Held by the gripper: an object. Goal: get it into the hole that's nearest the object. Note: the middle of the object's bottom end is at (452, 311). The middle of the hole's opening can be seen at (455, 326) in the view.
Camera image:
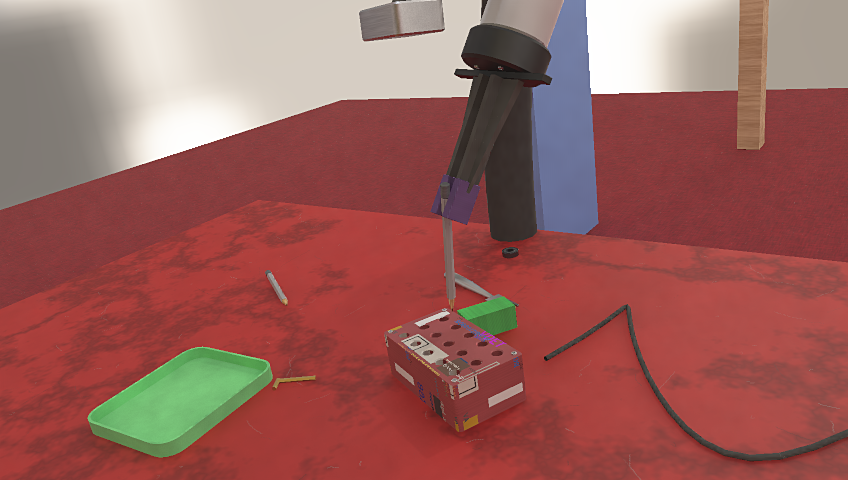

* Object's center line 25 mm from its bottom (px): (450, 288)
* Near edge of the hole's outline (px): (456, 328)
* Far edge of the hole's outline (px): (455, 323)
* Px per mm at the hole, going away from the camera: 0.5
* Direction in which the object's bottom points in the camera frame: [0.07, 0.88, 0.46]
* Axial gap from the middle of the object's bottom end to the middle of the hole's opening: 16 mm
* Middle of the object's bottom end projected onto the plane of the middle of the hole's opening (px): (454, 326)
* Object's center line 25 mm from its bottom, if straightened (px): (448, 287)
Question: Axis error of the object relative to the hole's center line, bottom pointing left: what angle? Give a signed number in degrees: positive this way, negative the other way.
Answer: 4
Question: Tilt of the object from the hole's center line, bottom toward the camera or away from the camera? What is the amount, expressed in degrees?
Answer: 7° away
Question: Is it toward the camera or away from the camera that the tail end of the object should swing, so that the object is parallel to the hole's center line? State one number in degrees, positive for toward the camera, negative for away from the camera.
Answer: -7
